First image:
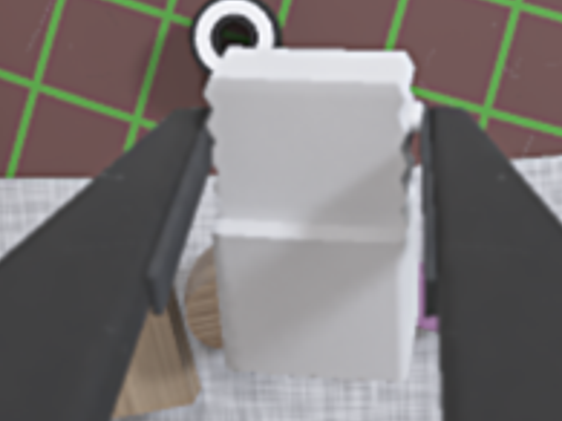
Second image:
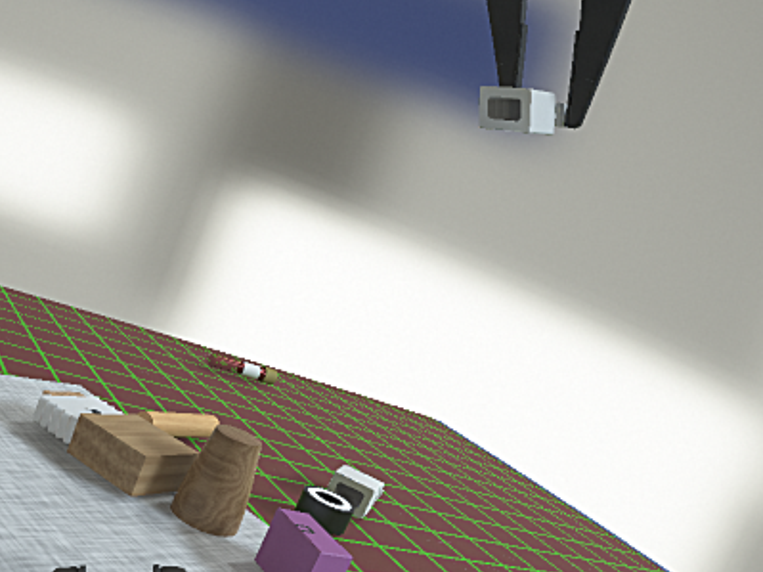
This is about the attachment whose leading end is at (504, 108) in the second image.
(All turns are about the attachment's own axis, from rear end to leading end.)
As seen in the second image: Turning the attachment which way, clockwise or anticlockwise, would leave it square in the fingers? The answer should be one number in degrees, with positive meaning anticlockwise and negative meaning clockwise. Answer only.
-5
